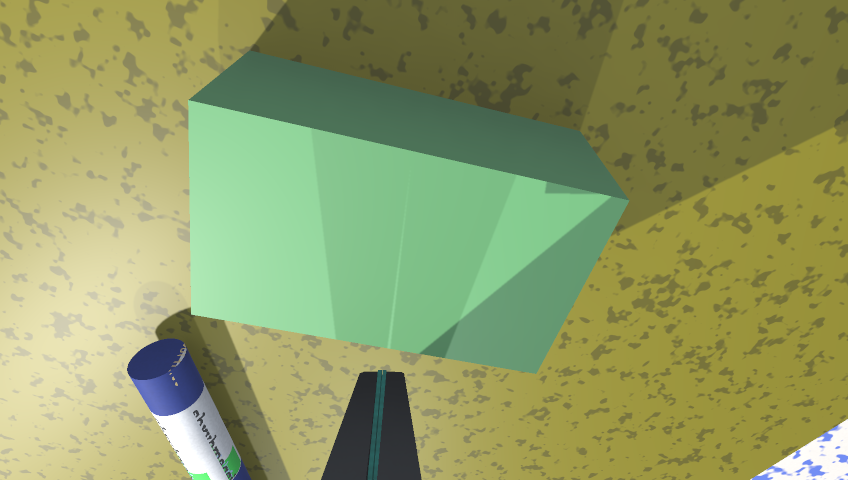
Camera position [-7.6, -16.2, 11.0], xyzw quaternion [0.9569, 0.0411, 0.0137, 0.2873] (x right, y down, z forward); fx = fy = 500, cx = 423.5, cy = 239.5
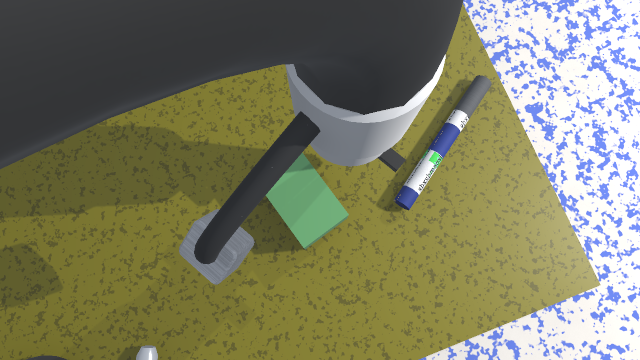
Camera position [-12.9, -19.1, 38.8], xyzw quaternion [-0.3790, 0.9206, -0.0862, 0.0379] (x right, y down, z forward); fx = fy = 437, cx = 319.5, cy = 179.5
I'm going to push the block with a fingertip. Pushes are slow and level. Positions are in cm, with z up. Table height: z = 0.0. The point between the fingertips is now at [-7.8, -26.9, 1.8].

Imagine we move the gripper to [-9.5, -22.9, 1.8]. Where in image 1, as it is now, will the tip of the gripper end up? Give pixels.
[312, 256]

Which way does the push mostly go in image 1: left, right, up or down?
up

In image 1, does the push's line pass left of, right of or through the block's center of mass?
Left of it

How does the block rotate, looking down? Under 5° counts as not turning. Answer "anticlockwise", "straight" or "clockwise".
clockwise

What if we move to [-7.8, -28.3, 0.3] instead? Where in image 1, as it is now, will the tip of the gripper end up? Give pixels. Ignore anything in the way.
[384, 373]

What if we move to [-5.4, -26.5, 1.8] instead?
[470, 377]

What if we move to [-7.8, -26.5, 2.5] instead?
[381, 390]
